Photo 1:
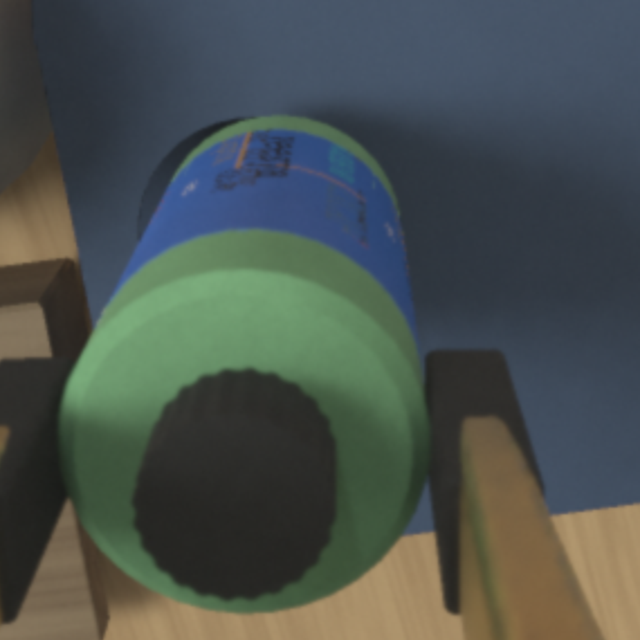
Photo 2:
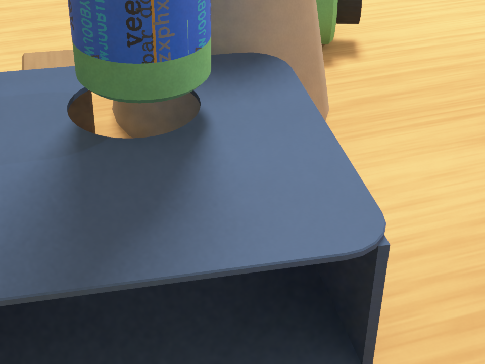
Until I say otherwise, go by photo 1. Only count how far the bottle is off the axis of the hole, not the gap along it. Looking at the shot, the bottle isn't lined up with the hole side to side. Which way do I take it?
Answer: Left

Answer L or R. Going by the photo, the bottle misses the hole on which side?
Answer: R

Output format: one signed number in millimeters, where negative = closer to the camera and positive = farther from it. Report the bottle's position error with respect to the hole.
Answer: -4.7
